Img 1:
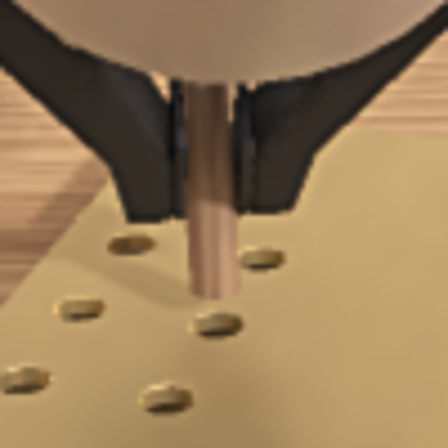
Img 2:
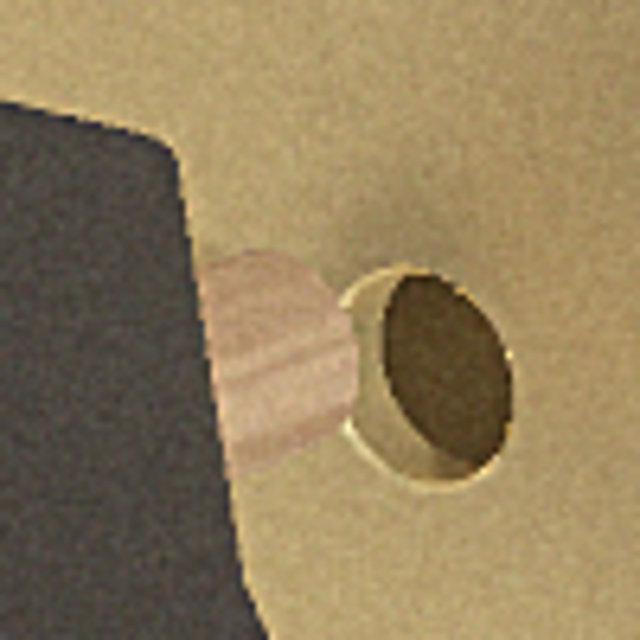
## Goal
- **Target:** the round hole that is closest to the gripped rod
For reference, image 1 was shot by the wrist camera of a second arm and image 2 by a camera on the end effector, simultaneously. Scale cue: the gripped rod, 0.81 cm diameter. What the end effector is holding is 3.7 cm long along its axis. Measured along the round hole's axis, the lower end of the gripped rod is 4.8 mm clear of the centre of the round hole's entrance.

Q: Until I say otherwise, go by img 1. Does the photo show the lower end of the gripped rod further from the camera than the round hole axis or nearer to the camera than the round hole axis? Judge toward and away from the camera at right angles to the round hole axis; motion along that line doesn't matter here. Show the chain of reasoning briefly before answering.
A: Img 1: tip at (215, 288), round hole at (217, 324)
Img 2: tip at (274, 351), round hole at (417, 380)
Let g be the gap along the axis, d the offset away from img 1's camera, and s the offset to the right in img 1
s ≈ 0.0 mm
In img 1 it looks 6.0 mm out along the axis: 0.87 g + 0.49 d = 6.0
In img 2 it looks -3.1 mm across the axis (down is positive): -0.85 d - 0.53 s = -3.1
Solving: g = 4.8 mm, d = 3.6 mm
=> further
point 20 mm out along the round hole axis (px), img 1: (210, 214)
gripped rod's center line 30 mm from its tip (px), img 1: (205, 118)
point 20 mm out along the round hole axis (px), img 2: (78, 518)
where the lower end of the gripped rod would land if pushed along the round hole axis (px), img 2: (351, 321)
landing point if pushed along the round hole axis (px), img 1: (216, 313)
